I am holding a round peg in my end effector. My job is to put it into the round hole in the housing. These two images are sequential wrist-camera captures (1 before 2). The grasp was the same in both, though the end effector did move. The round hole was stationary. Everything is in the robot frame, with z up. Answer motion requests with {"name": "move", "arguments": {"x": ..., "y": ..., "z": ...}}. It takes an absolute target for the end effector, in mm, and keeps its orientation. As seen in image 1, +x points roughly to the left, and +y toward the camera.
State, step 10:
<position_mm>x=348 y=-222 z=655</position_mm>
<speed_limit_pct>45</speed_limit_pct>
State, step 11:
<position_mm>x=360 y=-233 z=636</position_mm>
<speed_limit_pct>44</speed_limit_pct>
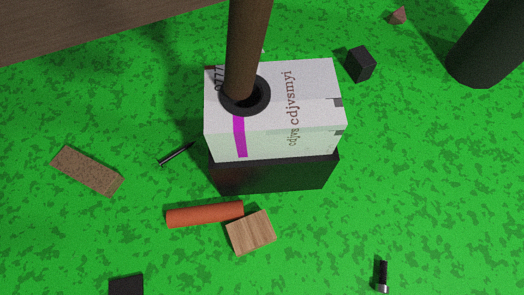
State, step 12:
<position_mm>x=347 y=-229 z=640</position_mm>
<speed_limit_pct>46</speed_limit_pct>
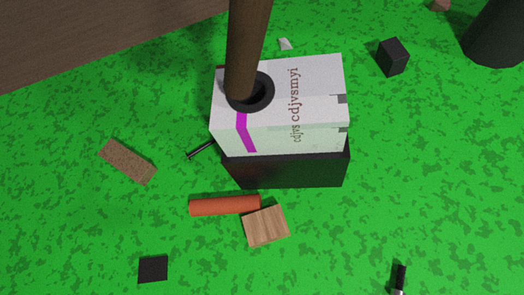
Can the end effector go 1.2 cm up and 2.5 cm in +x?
{"name": "move", "arguments": {"x": 372, "y": -229, "z": 652}}
